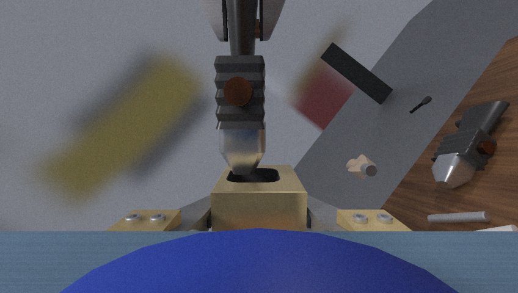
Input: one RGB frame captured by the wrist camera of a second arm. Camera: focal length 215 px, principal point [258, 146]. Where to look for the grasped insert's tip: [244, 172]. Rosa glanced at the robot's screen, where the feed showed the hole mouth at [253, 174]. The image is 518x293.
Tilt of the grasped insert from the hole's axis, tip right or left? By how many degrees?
0°
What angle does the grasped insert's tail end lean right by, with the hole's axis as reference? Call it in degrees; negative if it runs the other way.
0
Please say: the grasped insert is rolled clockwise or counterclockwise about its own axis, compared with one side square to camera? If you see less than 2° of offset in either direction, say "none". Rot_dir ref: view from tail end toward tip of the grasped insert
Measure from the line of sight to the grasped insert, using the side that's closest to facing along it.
Clockwise
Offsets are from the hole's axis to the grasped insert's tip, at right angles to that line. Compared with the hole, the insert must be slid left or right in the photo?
Right
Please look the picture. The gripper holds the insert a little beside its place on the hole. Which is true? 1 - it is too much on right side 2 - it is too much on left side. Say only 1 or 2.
2
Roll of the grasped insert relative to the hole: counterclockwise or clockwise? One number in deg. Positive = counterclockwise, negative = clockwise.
-2
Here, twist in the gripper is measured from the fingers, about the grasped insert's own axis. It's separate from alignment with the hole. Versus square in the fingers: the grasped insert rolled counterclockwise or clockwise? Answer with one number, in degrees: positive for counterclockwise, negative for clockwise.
-2
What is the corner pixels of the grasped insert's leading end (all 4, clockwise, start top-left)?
[235, 169], [254, 169], [253, 174], [233, 174]
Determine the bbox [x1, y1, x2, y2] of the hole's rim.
[225, 168, 280, 182]
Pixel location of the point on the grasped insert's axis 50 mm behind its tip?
[243, 81]
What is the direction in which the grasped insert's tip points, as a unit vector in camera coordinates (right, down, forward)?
[0.00, 0.99, 0.15]
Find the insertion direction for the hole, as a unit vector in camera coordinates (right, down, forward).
[0.00, 0.99, 0.15]
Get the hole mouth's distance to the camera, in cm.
12.3 cm
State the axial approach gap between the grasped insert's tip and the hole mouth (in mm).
1.1 mm
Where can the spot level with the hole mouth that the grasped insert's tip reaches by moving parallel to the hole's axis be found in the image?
[244, 173]
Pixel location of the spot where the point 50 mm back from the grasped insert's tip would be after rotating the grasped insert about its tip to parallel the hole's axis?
[243, 81]
